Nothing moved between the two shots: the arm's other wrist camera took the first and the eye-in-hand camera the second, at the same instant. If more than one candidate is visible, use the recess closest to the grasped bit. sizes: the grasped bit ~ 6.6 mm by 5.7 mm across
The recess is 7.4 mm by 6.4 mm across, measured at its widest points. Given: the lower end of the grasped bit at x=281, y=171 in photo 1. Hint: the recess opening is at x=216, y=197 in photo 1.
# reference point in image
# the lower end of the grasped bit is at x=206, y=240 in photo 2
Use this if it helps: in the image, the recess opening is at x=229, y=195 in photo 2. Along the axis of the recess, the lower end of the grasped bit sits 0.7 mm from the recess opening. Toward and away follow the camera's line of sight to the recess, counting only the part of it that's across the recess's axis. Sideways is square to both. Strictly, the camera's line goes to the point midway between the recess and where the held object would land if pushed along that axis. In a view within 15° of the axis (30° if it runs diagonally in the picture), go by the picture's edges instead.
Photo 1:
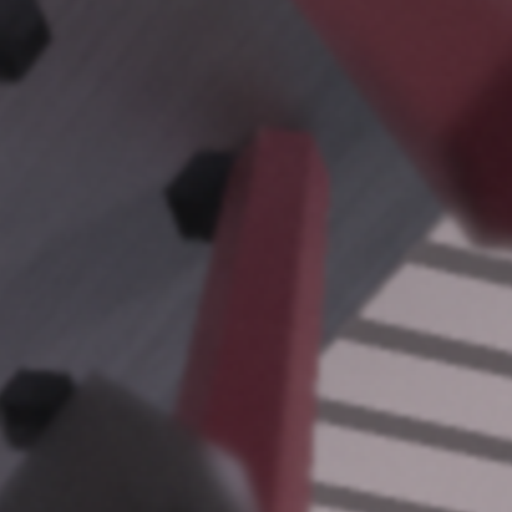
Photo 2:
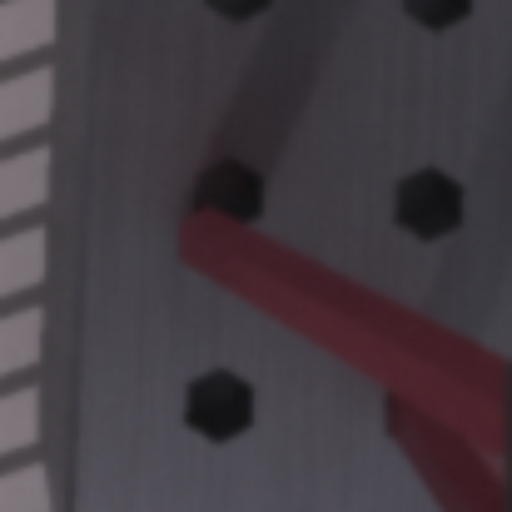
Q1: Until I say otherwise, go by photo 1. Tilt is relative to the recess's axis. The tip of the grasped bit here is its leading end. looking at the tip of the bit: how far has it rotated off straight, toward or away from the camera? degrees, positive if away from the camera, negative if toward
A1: +8°
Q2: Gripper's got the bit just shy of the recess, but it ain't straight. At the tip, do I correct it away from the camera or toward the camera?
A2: Toward
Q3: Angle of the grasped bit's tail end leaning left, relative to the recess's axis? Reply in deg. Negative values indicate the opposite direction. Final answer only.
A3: +9
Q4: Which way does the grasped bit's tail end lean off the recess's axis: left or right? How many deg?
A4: Left, 9 degrees
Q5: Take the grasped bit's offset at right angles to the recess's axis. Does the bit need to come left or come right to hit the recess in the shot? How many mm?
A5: Left, 5 mm
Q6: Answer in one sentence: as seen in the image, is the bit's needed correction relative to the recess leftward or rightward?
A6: Its needed correction is leftward.
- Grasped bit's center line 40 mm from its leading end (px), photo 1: x=249, y=382
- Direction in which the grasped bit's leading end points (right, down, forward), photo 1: [0.19, -0.44, 0.88]
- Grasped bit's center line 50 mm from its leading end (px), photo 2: x=465, y=385
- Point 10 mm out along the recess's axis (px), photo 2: x=248, y=223
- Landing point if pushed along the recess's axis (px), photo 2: x=205, y=238
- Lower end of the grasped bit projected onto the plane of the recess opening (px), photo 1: x=279, y=167
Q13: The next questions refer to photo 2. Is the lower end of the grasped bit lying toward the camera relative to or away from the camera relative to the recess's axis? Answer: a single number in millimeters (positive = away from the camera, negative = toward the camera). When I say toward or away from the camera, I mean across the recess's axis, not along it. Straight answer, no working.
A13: +2
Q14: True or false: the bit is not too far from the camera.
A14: False
